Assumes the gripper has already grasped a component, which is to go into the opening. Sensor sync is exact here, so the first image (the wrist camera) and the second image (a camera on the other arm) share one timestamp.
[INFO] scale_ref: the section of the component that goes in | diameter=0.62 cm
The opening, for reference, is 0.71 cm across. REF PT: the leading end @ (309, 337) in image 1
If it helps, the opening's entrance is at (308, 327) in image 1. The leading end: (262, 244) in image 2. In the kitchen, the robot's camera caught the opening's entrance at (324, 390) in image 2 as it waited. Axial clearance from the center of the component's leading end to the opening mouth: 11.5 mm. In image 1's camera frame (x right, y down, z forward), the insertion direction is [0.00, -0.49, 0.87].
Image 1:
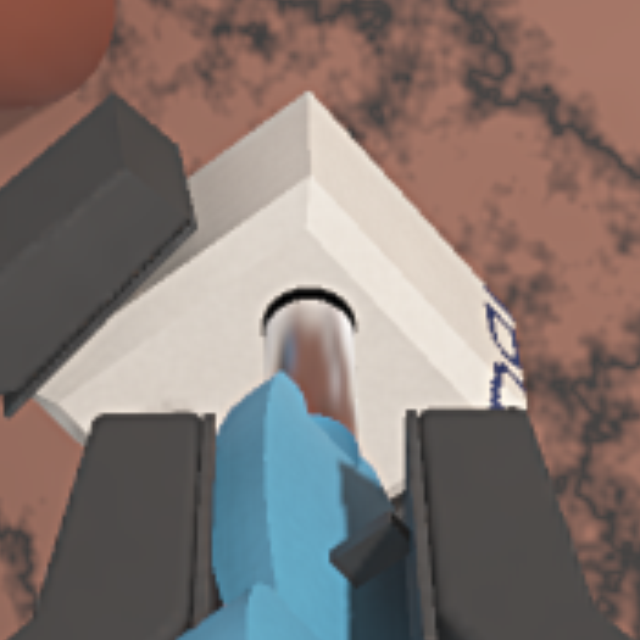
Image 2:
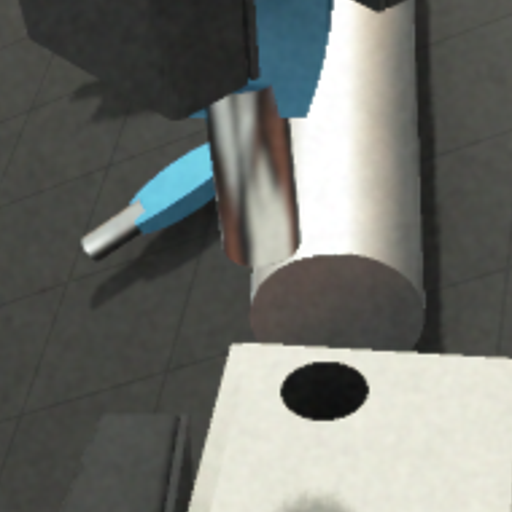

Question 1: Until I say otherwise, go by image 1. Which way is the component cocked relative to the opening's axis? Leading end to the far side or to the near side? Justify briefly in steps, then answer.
If it were straight, the component would be seen about 33° from end-on
It's seen about 29° from end-on
Its back end leans 33 - 29 = 4° to the near side, so its leading end points to the far side
Final answer: Far side
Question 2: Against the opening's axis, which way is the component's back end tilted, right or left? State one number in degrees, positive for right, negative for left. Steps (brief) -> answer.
Leading end at (309, 337)
30 mm back along its center line: (313, 591)
If it were straight, that would be at (313, 616)
The difference has a component of 0.0 px left
At about 17.35 px/mm, that's 0.0 / 17.35 = 0.0 mm
Its back end leans asin(0.0 / 30) = 0° that way
Final answer: 0
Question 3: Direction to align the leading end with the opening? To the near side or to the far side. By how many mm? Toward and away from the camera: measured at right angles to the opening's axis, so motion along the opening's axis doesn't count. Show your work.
Image 1: leading end at (309, 337), opening at (308, 327)
Image 2: leading end at (262, 244), opening at (324, 390)
Let g be the gap along the axis, d the offset away from image 1's camera, and s the offset to the right in image 1
s ≈ 0.0 mm
In image 1 it looks 0.7 mm out along the axis: 0.53 g + 0.85 d = 0.7
In image 2 it looks 11.6 mm out along the axis: 0.74 g - 0.5 d + 0.46 s = 11.6
Solving: g = 11.4 mm, d = -6.3 mm
Final answer: 6.3 mm to the far side
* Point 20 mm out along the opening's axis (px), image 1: (311, 486)
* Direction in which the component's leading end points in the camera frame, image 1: [0.00, -0.43, 0.90]
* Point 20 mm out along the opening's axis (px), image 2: (315, 189)
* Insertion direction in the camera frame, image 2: [0.02, 0.78, 0.62]
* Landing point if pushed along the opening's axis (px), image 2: (270, 354)
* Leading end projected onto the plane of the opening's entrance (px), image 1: (307, 253)
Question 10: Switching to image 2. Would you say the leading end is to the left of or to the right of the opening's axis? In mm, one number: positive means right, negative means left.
-4.2
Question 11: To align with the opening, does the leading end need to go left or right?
Right
